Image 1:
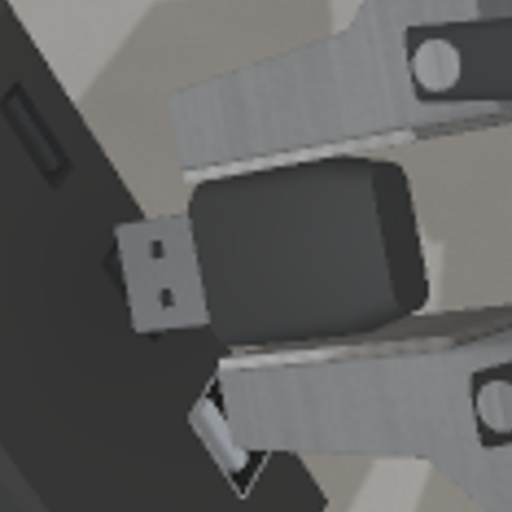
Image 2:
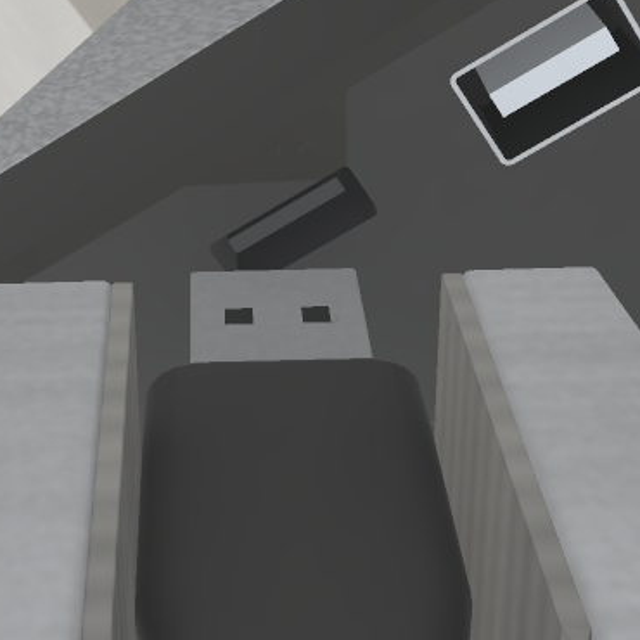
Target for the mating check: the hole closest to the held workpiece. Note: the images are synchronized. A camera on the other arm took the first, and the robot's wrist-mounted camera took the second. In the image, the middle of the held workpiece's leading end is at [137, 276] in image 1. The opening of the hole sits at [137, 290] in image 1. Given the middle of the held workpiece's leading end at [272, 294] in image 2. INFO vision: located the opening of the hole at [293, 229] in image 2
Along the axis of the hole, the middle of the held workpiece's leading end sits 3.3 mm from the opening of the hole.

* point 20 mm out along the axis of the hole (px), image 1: [280, 271]
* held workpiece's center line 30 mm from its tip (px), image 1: [356, 243]
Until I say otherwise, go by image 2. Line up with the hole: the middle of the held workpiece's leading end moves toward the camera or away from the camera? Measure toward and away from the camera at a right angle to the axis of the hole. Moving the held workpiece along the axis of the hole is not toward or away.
toward
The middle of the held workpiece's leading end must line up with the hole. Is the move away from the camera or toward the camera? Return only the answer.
toward
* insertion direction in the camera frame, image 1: [-0.68, 0.13, 0.72]
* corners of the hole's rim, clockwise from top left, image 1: [119, 235], [172, 317], [154, 345], [100, 263]
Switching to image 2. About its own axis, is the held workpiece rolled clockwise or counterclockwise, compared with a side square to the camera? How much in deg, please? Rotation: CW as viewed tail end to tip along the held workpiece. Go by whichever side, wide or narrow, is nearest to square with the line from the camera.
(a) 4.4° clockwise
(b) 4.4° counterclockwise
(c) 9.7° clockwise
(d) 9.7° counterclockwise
a
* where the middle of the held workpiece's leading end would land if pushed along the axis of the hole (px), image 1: [114, 280]
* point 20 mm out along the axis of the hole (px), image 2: [318, 395]
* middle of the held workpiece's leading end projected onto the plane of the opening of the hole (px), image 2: [270, 270]
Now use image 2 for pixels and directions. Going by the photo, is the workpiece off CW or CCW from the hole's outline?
It's off 32.1° CW.
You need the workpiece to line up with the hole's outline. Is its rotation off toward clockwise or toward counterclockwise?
It's off toward clockwise.
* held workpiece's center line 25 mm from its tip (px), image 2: [297, 555]
